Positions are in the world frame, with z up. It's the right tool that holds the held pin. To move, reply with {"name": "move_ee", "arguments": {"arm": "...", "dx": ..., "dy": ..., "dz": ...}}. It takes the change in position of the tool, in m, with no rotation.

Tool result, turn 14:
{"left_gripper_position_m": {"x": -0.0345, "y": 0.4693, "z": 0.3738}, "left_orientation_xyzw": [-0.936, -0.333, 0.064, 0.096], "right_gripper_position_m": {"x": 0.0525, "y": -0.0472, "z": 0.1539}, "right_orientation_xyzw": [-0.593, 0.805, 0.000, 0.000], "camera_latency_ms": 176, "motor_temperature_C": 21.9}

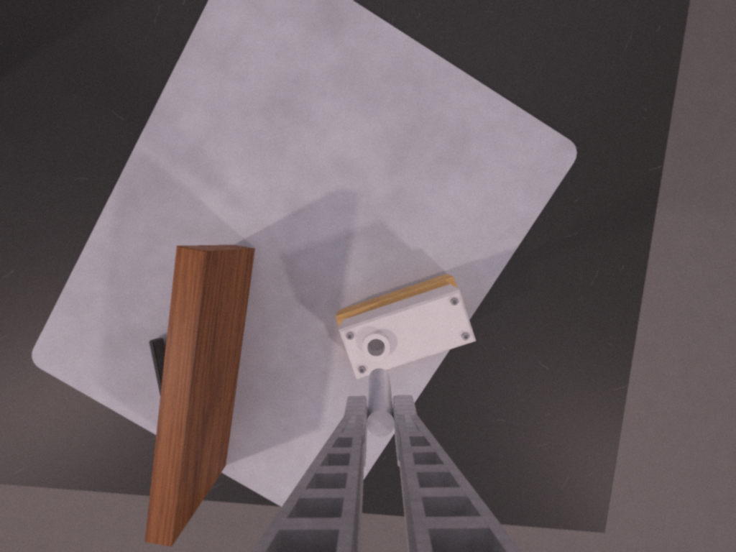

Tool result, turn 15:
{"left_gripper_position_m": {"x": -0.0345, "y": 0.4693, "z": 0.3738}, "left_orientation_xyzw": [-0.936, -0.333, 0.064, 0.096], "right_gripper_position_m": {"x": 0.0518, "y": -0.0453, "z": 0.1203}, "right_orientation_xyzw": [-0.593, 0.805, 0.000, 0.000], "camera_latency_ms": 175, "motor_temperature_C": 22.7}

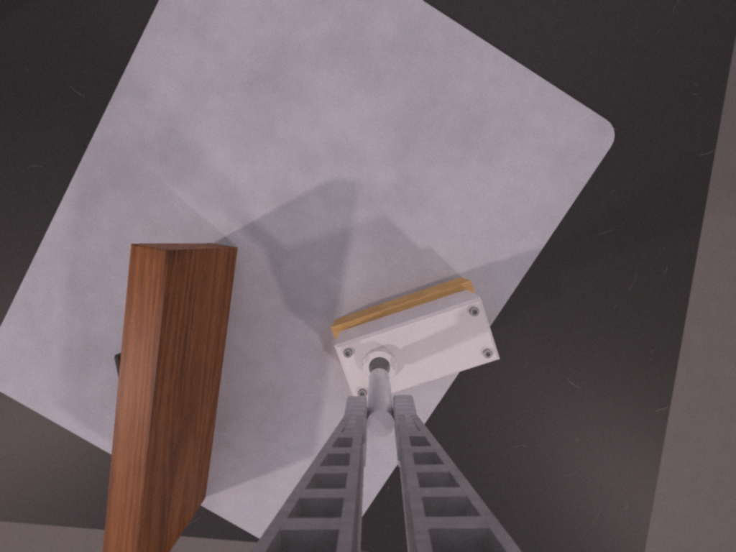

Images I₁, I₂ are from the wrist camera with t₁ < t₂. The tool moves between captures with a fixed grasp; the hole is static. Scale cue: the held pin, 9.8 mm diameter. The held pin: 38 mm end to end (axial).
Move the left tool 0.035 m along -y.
{"name": "move_ee", "arguments": {"arm": "left", "dx": 0.0000, "dy": -0.0350, "dz": 0.0000}}

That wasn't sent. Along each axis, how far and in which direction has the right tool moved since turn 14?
{"x": -0.0007, "y": 0.0019, "z": -0.0336}
